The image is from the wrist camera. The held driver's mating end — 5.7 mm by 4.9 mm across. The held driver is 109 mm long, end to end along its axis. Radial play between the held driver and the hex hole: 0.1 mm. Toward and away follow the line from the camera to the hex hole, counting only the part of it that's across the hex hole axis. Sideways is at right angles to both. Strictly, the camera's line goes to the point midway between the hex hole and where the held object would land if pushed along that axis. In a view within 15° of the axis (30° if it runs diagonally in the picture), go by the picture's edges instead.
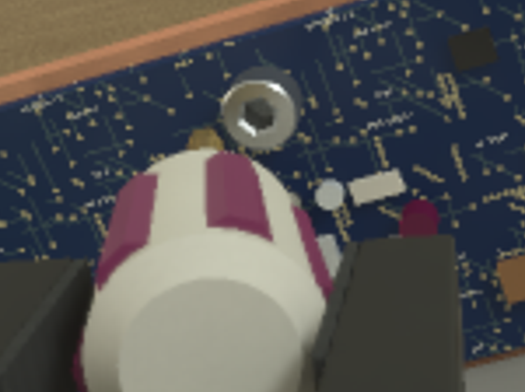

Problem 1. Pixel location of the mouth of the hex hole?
(258, 116)
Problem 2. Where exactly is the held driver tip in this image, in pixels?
(204, 143)
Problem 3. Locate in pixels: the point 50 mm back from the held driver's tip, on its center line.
(206, 210)
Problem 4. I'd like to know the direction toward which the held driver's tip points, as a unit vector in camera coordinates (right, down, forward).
[-0.22, -0.20, 0.96]
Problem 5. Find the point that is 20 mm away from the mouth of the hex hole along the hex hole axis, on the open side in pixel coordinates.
(235, 163)
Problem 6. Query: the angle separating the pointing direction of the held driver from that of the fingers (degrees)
17°
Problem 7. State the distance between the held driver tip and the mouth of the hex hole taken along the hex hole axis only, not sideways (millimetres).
10 mm
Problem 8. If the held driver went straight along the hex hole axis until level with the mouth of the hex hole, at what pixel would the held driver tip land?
(216, 121)
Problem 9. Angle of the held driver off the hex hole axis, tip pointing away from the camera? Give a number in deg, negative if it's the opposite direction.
+18
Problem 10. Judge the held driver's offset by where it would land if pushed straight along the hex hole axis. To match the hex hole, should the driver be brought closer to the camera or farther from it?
Closer
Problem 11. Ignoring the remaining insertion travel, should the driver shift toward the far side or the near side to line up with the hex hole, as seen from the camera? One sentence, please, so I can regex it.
It should shift toward the near side.
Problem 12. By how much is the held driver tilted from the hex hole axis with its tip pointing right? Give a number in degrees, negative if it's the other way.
-5
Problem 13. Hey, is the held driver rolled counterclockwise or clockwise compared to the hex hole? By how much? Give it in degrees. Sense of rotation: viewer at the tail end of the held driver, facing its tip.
clockwise, 12°
